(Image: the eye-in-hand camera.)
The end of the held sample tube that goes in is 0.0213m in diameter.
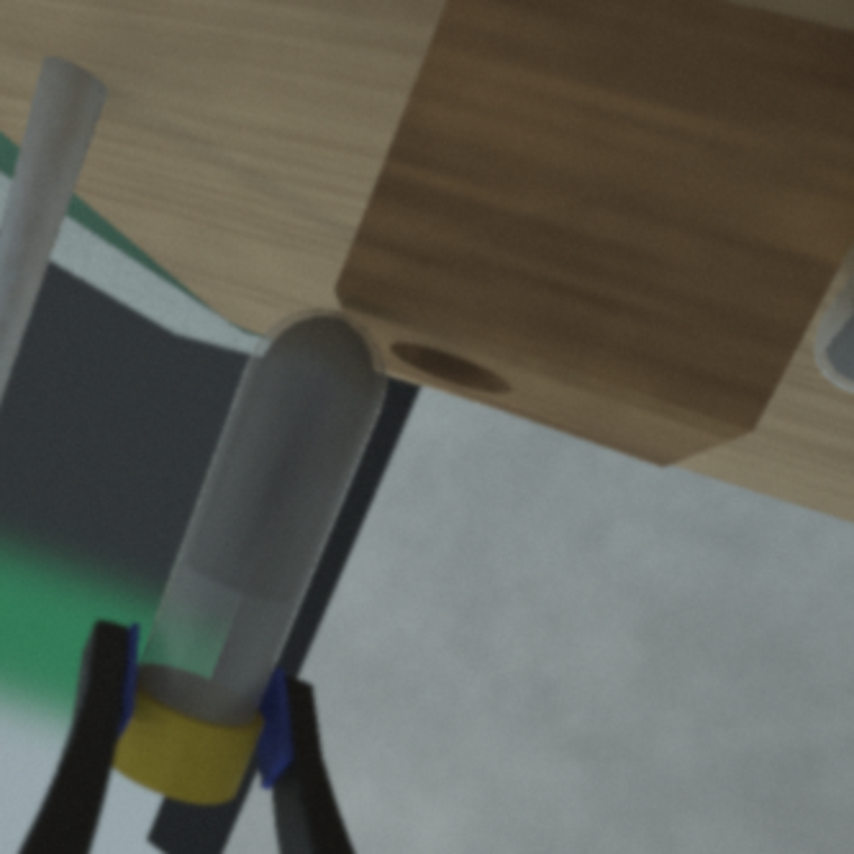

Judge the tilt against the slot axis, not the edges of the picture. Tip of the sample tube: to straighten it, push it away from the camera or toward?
Away
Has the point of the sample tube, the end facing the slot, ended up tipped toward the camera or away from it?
Toward the camera
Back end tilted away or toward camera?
away
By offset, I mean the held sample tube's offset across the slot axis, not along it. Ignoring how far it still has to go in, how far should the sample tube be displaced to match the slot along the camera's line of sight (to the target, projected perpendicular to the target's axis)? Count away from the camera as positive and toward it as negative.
+21 mm
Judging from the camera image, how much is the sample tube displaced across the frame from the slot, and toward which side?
19 mm toward the left
